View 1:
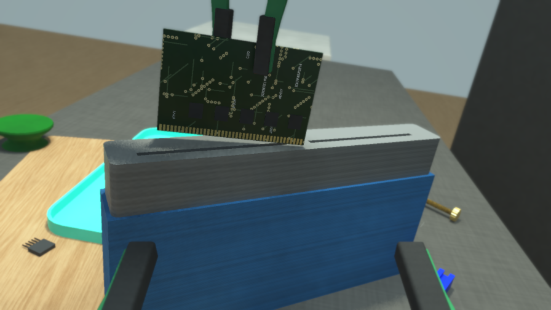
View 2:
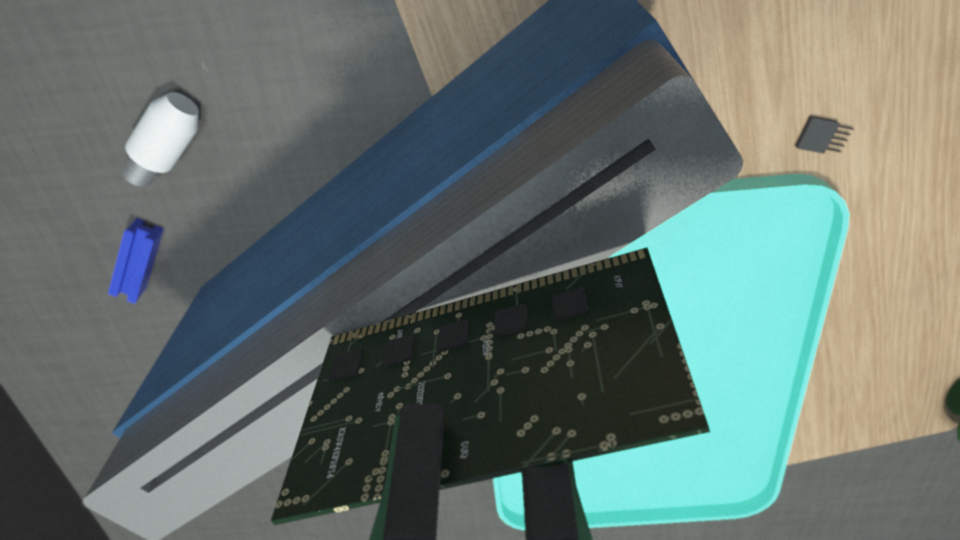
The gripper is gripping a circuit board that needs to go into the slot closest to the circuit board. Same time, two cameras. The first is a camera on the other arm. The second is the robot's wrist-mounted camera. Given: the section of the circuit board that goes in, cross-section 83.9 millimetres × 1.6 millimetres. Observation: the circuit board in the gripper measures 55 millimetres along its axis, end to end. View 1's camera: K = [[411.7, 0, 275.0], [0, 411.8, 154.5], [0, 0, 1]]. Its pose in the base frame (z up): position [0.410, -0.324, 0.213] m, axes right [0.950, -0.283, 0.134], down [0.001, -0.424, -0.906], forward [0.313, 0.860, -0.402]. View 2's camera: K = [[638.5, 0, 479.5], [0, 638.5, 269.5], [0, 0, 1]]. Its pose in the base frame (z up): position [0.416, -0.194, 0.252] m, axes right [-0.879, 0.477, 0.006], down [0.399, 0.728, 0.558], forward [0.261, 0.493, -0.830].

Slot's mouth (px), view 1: [218, 148]
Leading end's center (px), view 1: [232, 137]
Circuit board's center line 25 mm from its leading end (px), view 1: [238, 95]
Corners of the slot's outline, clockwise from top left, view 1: [137, 152], [284, 142], [287, 144], [138, 155]
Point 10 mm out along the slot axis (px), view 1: [219, 131]
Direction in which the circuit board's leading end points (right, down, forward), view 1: [-0.17, 0.91, 0.39]
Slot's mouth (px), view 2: [498, 248]
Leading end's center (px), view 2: [481, 296]
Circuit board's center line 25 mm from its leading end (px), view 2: [478, 365]
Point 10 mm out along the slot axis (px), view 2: [500, 271]
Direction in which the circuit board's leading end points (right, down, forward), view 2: [0.03, -0.58, 0.82]
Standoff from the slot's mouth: 2.7 mm
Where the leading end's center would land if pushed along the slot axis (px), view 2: [481, 289]
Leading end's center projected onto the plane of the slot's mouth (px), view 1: [232, 142]
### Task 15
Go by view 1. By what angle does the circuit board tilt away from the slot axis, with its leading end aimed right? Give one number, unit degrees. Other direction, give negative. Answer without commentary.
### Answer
-2.2
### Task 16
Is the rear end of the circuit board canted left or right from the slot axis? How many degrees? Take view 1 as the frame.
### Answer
2.2° right
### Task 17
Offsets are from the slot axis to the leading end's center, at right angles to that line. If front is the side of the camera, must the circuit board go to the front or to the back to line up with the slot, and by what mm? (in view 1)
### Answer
To the front, 10.6 mm.
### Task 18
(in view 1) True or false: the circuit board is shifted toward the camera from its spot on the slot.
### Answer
False
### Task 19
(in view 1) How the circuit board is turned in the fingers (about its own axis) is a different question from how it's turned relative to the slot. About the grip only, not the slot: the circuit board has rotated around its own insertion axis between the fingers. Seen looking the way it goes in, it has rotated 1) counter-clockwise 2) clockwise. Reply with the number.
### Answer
1
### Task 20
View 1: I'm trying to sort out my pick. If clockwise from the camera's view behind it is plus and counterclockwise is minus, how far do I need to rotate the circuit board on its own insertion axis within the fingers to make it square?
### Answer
20.6°
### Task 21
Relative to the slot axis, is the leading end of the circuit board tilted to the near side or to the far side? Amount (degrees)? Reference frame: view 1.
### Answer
0.6° to the near side
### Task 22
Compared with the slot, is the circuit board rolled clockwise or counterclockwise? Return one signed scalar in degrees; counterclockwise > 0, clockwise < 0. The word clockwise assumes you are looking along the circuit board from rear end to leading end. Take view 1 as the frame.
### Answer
-18.4
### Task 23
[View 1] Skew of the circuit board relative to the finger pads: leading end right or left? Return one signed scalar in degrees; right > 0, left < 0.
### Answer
-1.5
